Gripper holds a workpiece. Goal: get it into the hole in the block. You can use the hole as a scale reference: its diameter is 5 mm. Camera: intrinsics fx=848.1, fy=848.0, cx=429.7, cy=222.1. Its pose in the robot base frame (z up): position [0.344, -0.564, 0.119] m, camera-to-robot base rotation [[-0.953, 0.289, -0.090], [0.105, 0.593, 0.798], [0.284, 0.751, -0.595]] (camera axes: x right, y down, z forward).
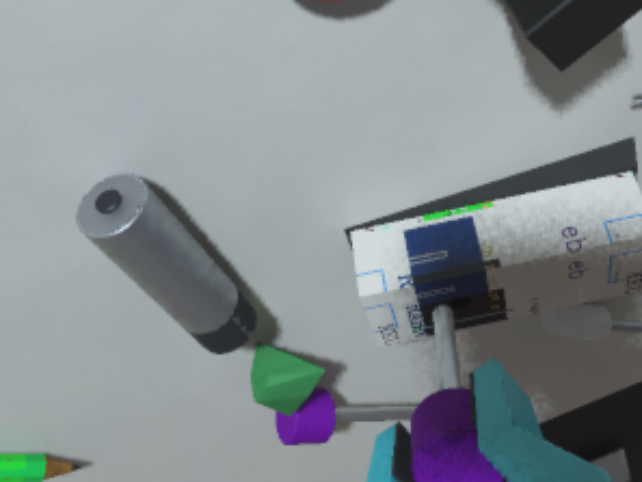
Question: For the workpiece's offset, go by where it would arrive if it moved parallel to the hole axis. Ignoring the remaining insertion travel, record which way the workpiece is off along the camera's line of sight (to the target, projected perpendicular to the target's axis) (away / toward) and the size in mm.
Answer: Toward, 8.8 mm

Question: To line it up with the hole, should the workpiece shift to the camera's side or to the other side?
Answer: the other side

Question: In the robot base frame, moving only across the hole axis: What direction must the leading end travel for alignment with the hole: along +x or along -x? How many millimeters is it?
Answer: -x, 4.5 mm

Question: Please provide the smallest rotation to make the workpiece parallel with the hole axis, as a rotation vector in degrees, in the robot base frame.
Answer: [-28, -3, 4]

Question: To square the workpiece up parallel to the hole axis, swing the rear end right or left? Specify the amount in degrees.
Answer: right, 2°

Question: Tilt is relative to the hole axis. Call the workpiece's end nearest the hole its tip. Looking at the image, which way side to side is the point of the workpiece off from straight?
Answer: Right

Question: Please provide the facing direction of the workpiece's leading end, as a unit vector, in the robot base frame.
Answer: [-0.16, 0.47, -0.87]

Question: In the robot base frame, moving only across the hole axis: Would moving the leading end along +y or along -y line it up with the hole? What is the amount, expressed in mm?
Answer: +y, 8.7 mm

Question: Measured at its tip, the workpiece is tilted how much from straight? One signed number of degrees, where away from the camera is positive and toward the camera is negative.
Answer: +28°

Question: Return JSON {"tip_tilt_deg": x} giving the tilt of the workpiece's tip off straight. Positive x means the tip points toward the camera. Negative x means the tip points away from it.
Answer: {"tip_tilt_deg": -28}

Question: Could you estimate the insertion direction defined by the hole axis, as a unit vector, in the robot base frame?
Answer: [-0.13, 0.00, -0.99]

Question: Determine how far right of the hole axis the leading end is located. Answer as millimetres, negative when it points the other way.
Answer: -4.3

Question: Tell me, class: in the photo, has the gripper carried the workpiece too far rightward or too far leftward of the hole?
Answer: It has carried it too far leftward.
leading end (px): [442, 313]
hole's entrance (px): [460, 302]
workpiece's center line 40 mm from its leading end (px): [456, 436]
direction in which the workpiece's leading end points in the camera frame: [-0.04, -0.42, 0.91]
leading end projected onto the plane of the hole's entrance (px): [437, 285]
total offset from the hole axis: 9.8 mm
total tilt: 28°
